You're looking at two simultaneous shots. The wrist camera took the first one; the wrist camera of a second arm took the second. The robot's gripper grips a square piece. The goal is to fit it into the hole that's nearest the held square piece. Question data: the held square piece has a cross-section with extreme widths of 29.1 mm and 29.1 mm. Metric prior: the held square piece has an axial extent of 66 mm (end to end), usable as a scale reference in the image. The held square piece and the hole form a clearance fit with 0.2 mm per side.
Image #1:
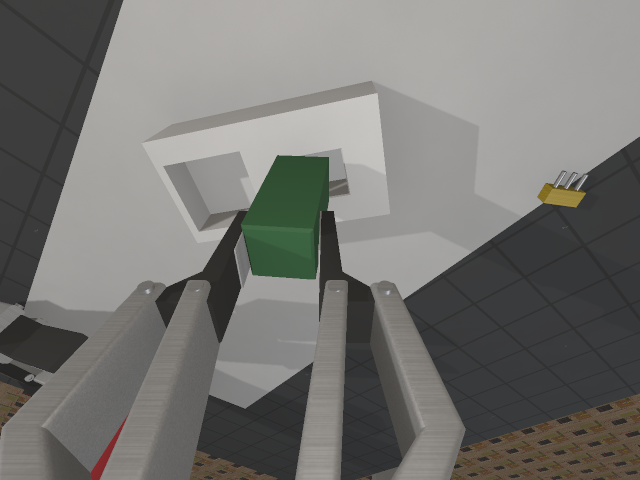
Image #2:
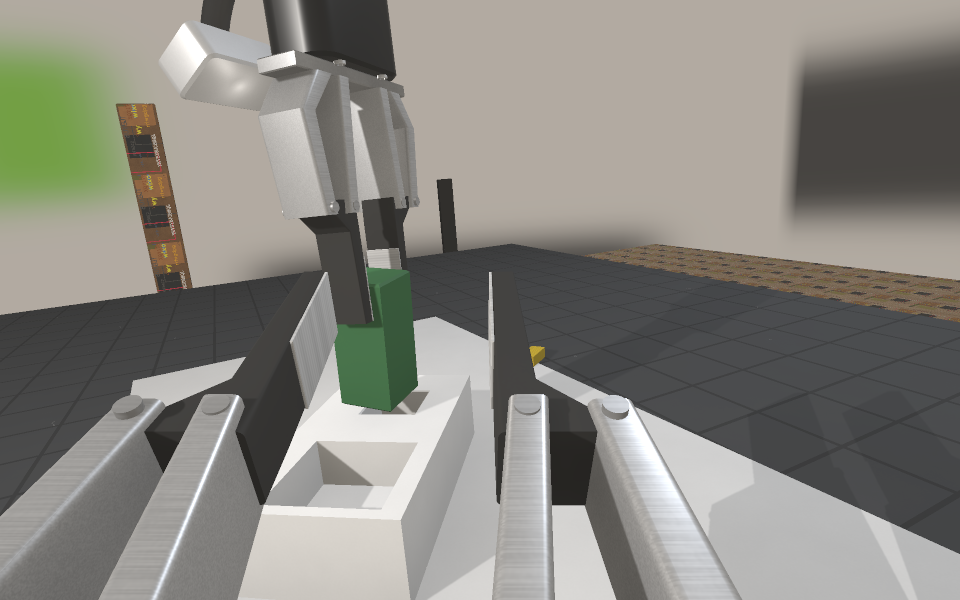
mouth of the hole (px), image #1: (321, 176)
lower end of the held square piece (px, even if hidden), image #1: (304, 178)
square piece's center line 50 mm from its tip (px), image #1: (287, 231)
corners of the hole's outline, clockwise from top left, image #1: (291, 158), (340, 149), (349, 194), (304, 201)
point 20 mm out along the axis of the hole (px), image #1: (319, 192)
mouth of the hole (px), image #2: (395, 401)
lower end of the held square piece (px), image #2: (381, 395)
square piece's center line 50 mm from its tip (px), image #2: (372, 306)
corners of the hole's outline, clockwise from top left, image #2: (379, 391), (428, 391), (414, 414), (360, 413)
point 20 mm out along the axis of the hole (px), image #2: (391, 367)
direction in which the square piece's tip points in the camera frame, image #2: [0.03, 0.95, 0.32]
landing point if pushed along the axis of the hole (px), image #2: (382, 408)
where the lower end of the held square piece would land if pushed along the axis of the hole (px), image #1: (305, 173)
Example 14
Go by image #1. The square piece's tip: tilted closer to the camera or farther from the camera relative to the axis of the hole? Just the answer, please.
closer
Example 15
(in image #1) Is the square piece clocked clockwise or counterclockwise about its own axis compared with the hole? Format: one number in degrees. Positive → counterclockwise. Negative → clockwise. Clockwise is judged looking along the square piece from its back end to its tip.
-12
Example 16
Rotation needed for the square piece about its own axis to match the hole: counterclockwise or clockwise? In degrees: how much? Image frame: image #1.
counterclockwise, 12 deg
